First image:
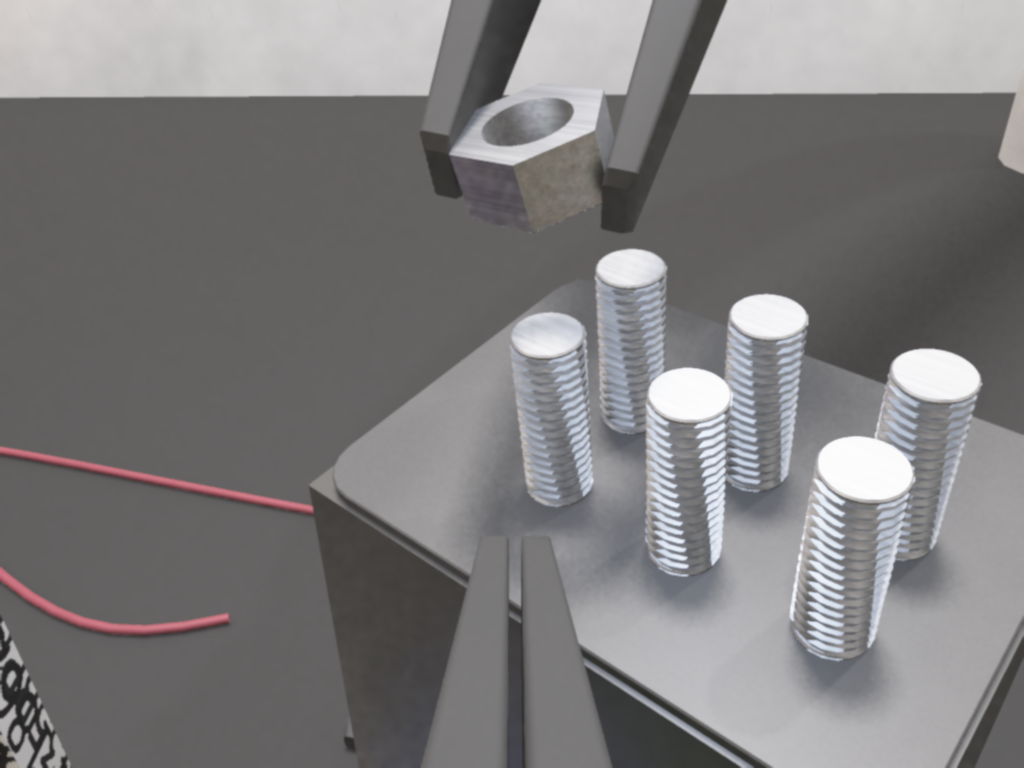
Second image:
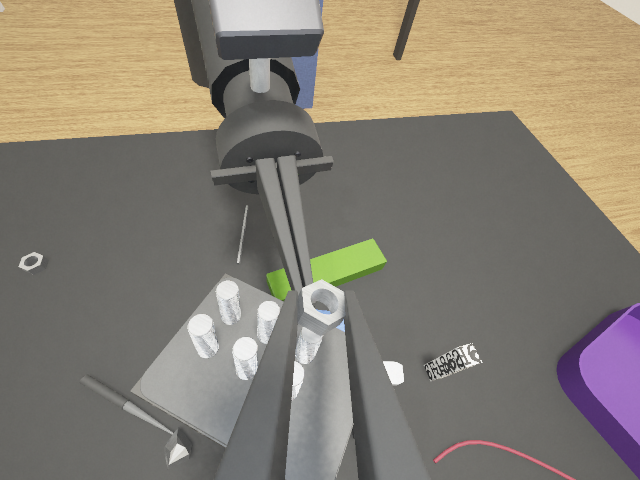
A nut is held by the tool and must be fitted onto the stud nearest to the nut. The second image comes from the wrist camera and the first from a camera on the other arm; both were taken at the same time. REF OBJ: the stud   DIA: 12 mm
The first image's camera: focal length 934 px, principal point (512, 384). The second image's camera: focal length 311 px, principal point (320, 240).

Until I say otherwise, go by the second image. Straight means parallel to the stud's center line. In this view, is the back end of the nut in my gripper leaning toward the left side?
No

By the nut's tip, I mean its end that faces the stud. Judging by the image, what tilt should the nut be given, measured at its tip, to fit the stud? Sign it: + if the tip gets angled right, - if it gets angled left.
8°

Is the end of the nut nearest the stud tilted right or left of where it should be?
left

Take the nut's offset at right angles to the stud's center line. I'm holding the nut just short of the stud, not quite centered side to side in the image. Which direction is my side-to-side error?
Leftward.

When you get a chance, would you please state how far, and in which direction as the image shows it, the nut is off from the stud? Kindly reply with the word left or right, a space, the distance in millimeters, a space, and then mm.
left 0.8 mm

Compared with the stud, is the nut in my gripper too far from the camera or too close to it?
It's too close to the camera.

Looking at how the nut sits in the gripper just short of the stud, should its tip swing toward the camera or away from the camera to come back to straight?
Its tip should swing 7° away from the camera.
